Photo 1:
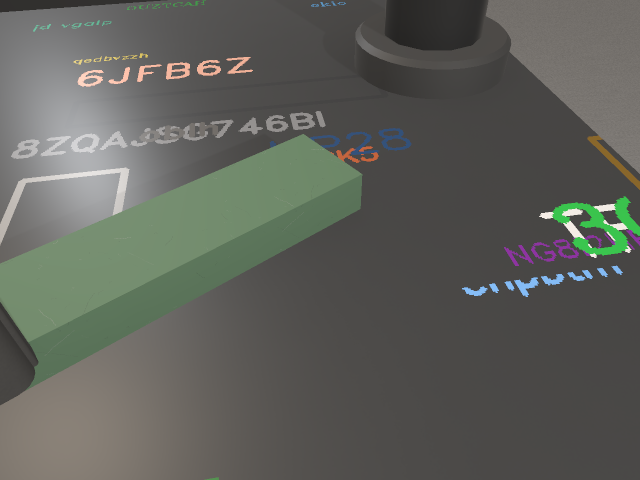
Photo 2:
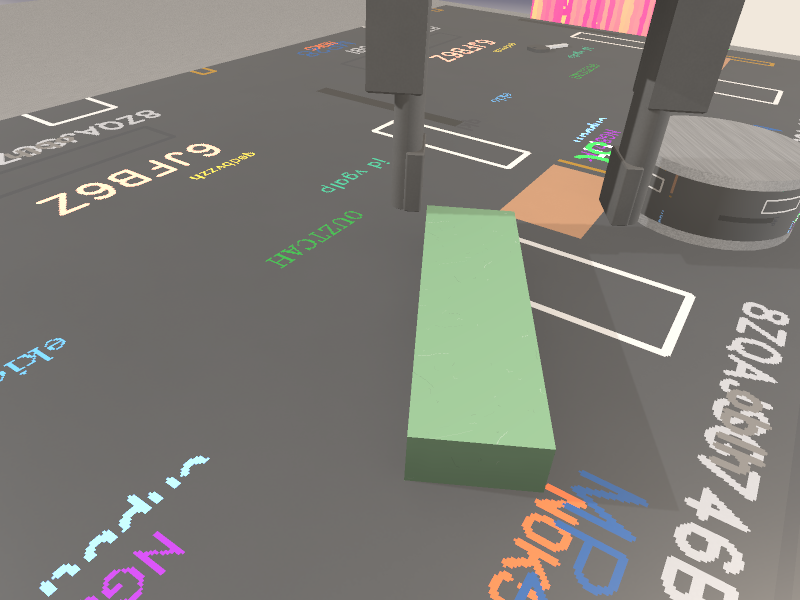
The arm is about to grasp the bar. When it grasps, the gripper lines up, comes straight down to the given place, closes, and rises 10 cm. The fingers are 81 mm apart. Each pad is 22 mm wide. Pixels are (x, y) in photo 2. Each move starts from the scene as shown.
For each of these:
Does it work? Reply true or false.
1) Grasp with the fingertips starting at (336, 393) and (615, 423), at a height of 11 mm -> true
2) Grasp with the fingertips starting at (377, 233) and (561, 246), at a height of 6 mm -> true
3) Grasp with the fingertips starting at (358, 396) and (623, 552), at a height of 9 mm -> false
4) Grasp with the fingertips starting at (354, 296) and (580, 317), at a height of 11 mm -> true
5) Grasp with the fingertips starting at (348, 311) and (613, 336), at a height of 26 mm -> false
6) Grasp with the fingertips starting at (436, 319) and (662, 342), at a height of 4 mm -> false
